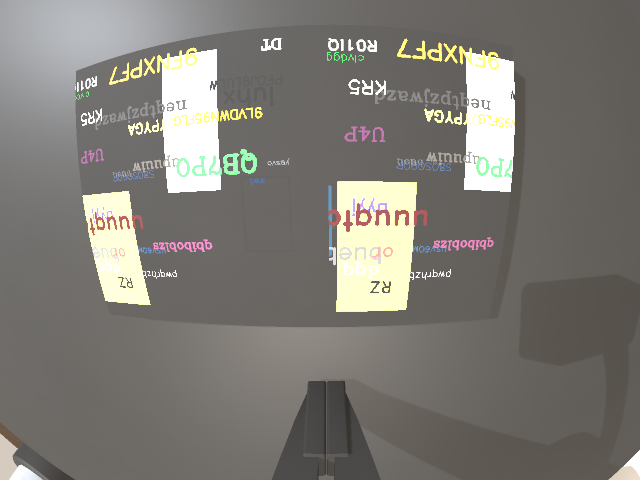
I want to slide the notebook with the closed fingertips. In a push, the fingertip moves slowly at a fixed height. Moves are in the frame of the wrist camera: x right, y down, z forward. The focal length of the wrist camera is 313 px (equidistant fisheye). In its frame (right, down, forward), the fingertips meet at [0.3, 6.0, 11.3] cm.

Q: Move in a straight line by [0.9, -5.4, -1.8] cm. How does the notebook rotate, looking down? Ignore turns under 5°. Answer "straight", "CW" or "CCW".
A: CCW

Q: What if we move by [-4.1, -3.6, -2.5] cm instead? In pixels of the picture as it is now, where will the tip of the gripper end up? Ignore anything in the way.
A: [193, 318]

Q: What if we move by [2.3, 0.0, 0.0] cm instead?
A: [385, 390]
